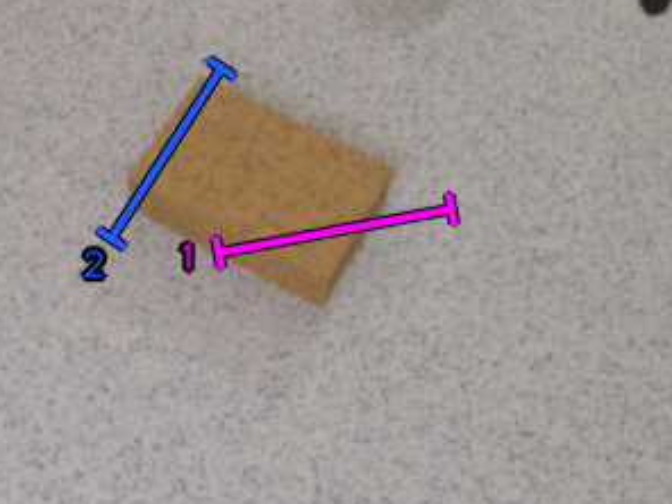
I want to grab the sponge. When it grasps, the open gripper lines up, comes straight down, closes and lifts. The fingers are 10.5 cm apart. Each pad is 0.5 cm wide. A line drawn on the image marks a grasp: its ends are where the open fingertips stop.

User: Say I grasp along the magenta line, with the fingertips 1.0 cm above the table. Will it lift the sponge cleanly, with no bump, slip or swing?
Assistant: No
